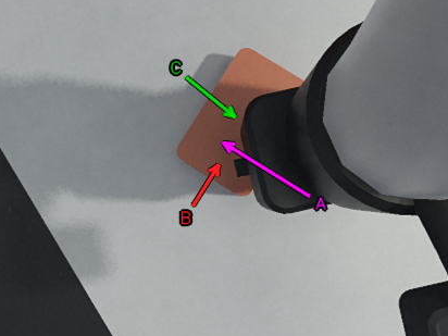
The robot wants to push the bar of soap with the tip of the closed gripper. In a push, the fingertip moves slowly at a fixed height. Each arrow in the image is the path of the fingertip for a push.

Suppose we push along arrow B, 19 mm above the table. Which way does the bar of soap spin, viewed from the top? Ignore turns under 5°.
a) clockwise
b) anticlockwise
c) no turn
c
